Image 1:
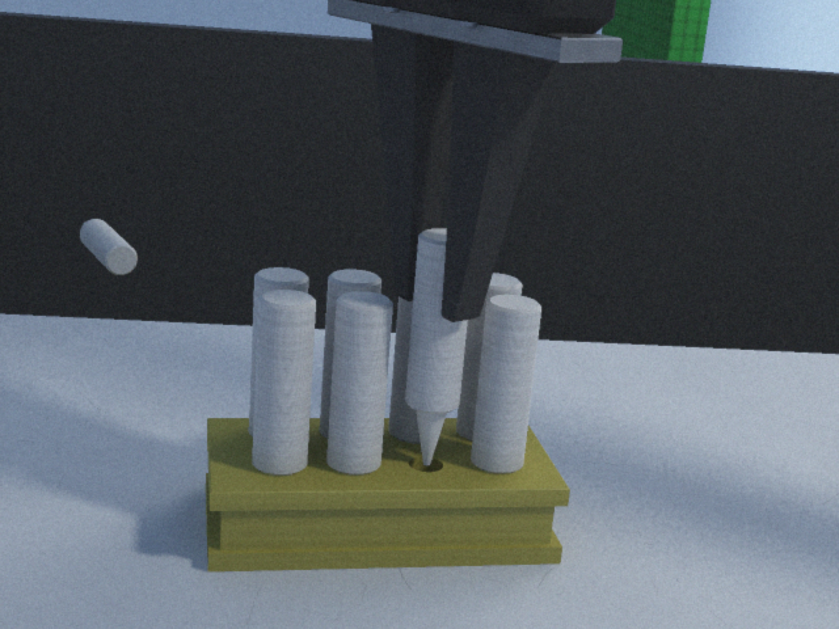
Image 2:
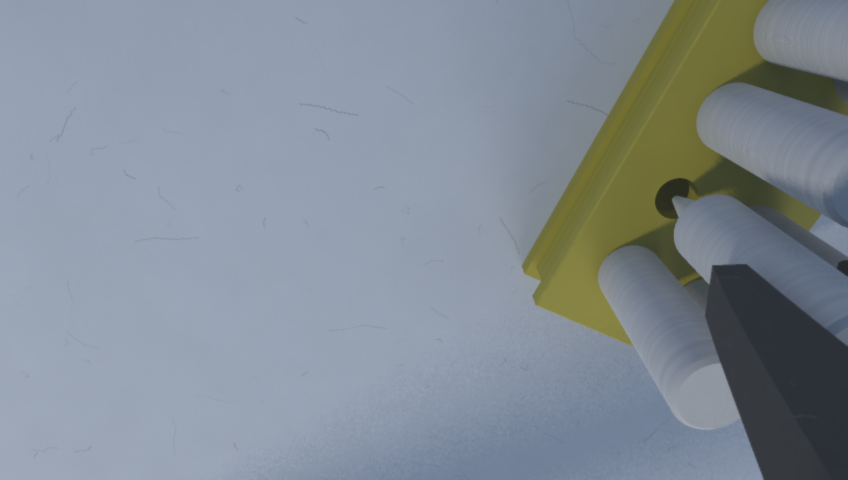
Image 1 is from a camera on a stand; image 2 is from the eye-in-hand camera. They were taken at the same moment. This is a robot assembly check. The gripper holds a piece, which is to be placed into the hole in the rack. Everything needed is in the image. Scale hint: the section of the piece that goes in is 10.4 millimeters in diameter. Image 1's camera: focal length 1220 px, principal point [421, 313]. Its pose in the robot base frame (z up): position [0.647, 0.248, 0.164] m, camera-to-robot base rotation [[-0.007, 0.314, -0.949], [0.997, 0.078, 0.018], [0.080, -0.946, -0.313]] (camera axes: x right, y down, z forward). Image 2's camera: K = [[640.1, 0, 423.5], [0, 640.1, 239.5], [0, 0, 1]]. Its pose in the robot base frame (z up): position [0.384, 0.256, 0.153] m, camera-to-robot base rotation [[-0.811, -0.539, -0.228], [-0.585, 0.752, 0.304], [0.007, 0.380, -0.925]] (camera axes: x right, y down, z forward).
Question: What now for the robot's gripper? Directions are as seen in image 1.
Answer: It's lined up and straight, so slide it straight in.
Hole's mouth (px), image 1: [426, 464]
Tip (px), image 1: [426, 464]
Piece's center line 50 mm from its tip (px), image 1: [440, 312]
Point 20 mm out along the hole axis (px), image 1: [431, 405]
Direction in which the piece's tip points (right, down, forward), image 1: [-0.08, 0.95, 0.31]
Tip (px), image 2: [676, 199]
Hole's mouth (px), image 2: [676, 198]
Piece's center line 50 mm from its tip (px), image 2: [779, 289]
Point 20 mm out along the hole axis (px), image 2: [710, 227]
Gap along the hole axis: 0.2 mm
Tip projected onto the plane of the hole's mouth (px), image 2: [676, 199]
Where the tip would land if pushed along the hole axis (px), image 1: [426, 464]
